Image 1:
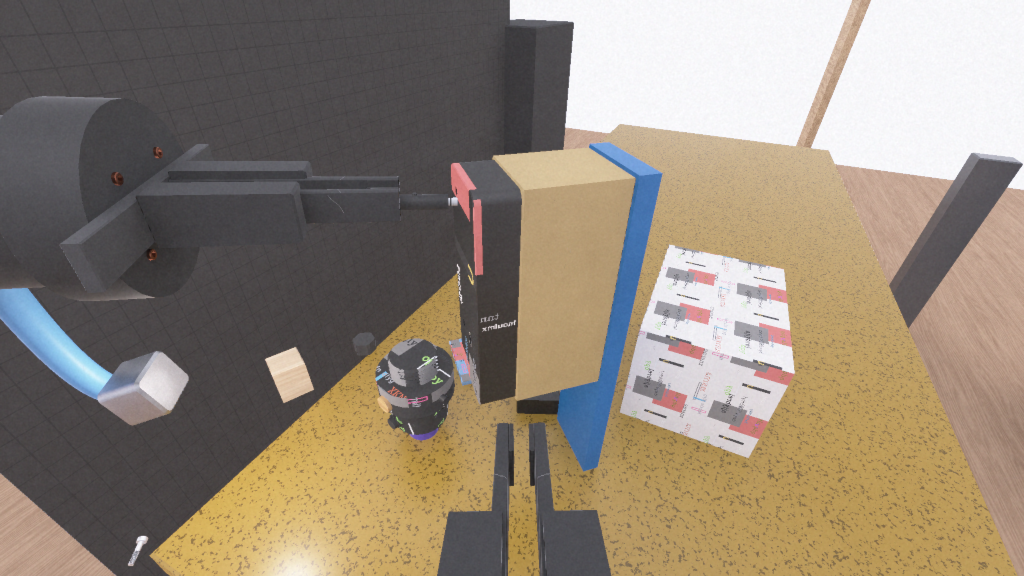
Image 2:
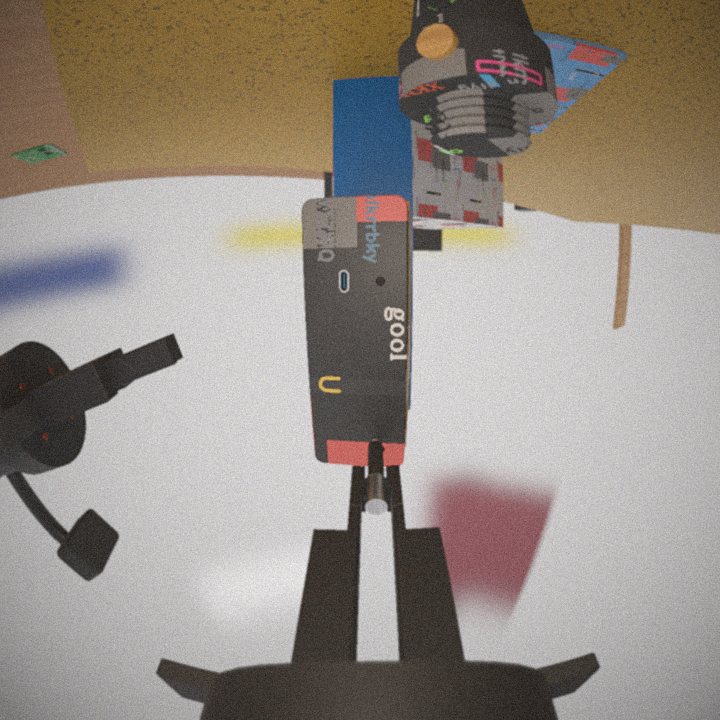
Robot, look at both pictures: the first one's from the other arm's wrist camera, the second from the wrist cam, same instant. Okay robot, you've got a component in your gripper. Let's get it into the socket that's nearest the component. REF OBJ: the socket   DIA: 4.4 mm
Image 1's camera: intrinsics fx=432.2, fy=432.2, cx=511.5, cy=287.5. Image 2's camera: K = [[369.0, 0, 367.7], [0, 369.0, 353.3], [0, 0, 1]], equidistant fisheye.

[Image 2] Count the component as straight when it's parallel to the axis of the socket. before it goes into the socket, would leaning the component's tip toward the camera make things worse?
yes

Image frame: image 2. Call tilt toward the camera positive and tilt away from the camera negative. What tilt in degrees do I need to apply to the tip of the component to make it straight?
-1.7°

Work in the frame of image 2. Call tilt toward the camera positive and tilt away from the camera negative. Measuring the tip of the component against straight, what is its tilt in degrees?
+1.7°

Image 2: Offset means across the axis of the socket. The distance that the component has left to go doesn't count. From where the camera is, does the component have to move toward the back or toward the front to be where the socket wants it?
back

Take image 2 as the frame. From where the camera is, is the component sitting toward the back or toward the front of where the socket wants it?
front

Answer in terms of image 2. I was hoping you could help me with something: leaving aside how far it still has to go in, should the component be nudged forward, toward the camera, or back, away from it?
back

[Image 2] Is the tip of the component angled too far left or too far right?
Too far left

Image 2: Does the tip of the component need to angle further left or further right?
Further right

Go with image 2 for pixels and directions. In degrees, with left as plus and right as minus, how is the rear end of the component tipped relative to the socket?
-6.9°

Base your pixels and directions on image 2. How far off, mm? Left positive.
3.5 mm

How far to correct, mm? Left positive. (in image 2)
-3.5 mm

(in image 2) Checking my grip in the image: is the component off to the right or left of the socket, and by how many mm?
Left, 3.5 mm
